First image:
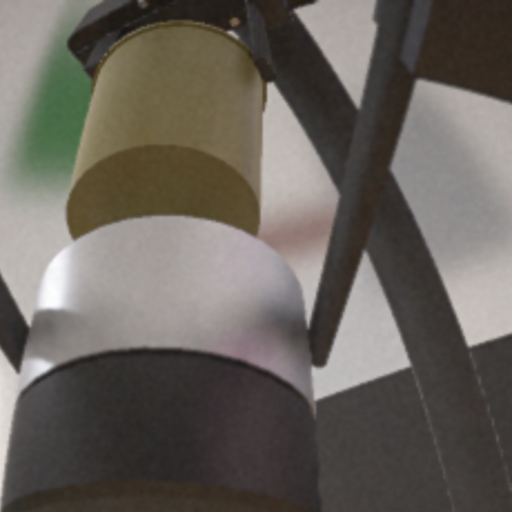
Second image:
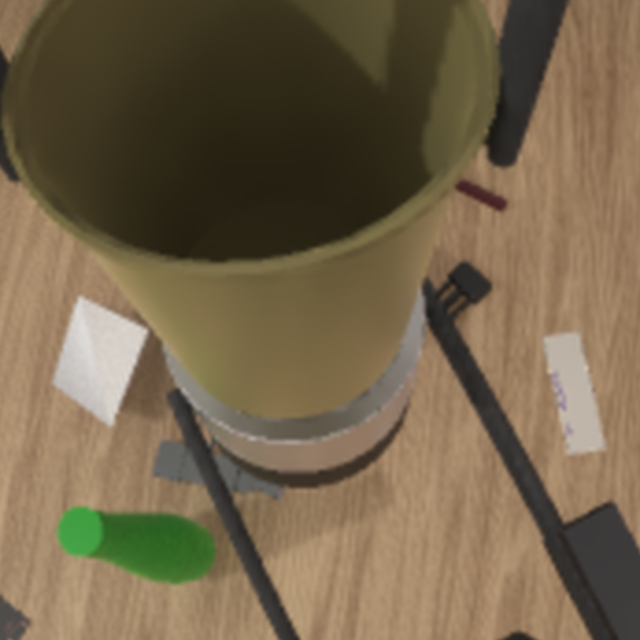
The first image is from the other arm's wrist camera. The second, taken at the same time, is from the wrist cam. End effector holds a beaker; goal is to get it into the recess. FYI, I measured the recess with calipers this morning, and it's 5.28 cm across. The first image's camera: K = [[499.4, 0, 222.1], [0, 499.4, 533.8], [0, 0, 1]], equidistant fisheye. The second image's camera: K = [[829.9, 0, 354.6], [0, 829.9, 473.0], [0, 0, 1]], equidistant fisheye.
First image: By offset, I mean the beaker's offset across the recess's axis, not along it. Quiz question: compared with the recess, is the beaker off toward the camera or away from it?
Toward it
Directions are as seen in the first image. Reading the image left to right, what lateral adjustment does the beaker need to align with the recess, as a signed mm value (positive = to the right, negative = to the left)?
+3.9 mm
